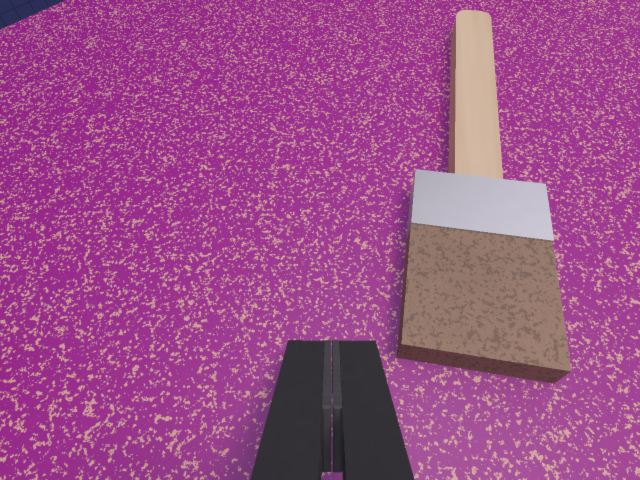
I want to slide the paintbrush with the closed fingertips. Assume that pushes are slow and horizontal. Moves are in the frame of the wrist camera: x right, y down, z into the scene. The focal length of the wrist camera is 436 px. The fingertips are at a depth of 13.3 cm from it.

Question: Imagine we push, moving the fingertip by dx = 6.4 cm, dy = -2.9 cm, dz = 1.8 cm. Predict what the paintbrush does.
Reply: It slides, and turns counterclockwise by about 25° (seen from above).

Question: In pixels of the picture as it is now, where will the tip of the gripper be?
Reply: (515, 265)

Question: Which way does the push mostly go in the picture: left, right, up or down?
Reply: right
